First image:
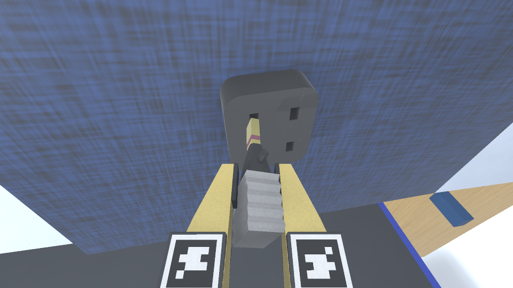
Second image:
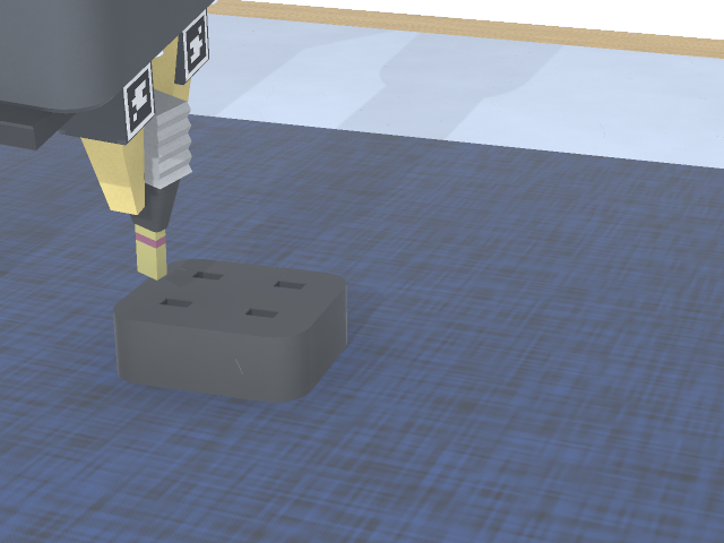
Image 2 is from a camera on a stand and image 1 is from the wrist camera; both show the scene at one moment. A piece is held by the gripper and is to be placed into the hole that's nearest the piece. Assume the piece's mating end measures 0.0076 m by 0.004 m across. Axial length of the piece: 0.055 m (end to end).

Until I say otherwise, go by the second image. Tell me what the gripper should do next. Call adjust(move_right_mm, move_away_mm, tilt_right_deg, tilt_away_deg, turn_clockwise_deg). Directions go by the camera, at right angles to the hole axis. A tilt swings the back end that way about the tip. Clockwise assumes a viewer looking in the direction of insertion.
adjust(6.5, -0.2, -1, 12, -18)
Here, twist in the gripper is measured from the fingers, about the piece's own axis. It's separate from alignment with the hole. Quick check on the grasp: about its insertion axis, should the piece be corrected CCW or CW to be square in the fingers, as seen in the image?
CCW
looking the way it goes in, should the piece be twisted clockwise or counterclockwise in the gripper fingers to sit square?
counterclockwise
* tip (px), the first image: (252, 123)
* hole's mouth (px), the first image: (254, 120)
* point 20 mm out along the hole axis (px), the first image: (262, 146)
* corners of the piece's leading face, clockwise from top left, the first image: (250, 117), (258, 119), (254, 129), (246, 127)
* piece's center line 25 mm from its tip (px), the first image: (254, 166)
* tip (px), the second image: (152, 273)
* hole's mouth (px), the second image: (176, 302)
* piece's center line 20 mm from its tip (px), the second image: (149, 212)
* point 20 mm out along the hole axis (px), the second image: (173, 237)
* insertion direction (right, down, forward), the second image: [0.00, 0.93, 0.36]
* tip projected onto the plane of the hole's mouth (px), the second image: (154, 303)
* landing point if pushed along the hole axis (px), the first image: (248, 112)
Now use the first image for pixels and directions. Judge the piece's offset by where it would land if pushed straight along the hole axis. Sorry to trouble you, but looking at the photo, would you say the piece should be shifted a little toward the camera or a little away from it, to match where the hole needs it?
away
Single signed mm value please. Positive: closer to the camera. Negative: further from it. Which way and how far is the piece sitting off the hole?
6.3
